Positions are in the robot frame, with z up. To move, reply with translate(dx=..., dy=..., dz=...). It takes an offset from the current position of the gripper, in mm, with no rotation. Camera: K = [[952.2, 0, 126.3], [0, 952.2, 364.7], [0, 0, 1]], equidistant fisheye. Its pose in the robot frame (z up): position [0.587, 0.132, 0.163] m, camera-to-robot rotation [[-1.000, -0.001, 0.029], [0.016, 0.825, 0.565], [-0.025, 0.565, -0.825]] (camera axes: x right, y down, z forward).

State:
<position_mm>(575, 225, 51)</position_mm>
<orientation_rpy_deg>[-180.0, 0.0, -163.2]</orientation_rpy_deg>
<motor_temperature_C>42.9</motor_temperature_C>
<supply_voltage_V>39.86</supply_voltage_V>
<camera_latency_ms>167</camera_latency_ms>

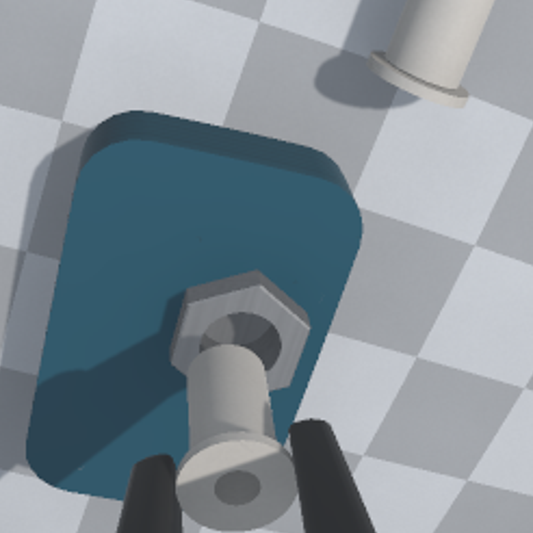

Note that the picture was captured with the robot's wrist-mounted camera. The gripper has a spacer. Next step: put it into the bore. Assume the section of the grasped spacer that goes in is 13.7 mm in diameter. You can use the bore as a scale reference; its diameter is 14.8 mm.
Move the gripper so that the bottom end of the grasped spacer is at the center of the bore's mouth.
translate(dx=-3, dy=-1, dz=-8)

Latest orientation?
[-180.0, 0.0, -163.2]

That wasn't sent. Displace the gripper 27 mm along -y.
translate(dx=0, dy=-27, dz=0)
